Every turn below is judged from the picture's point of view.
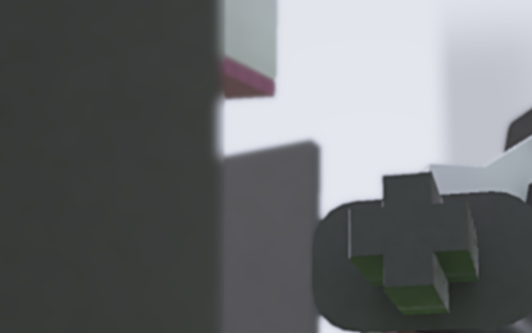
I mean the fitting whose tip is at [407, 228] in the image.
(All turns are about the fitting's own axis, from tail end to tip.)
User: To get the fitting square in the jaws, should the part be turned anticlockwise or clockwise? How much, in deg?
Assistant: Clockwise, 12°

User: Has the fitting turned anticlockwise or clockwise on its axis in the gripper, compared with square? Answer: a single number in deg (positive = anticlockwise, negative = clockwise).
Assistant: +12

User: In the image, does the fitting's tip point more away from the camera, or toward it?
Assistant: Toward
